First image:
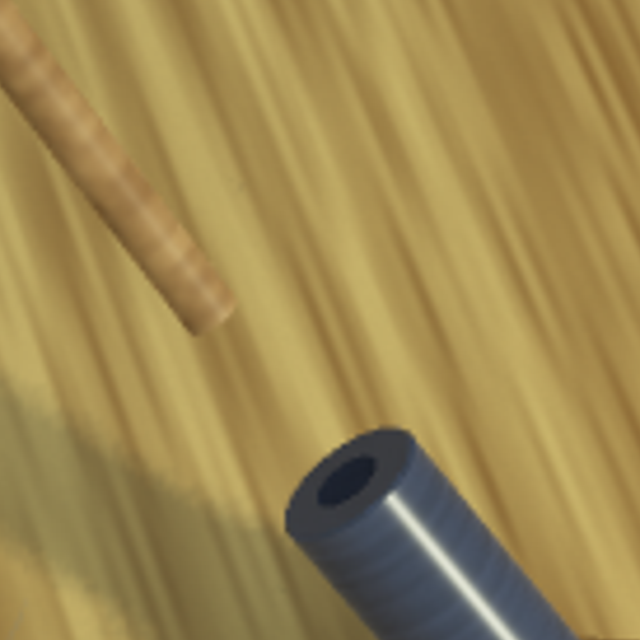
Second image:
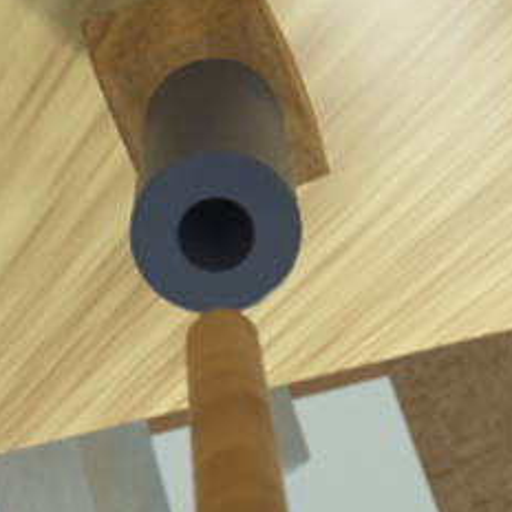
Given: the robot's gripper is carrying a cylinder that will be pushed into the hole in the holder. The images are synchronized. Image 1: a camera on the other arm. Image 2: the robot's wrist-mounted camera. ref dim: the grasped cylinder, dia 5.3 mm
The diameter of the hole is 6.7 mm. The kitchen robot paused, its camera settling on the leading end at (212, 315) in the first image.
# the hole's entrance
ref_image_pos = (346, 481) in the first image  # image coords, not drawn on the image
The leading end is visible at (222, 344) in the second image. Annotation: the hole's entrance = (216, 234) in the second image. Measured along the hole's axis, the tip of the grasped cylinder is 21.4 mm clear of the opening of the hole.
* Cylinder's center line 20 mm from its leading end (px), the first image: (86, 150)
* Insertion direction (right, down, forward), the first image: [0.63, 0.70, 0.33]
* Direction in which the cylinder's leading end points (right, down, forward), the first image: [0.60, 0.72, 0.34]
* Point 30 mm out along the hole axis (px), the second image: (219, 401)
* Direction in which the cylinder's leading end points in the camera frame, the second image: [-0.08, -0.15, 0.99]
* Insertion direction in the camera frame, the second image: [-0.05, -0.13, 0.99]
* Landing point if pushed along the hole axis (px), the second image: (219, 234)
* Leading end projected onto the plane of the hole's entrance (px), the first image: (349, 479)
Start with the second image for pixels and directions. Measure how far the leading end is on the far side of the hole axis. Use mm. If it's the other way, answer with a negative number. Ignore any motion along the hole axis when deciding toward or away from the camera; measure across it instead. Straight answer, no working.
0.0
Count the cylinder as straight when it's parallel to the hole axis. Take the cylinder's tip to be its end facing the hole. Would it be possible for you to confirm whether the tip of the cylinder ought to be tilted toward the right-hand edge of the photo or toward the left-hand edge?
It ought to be tilted toward the right-hand edge.
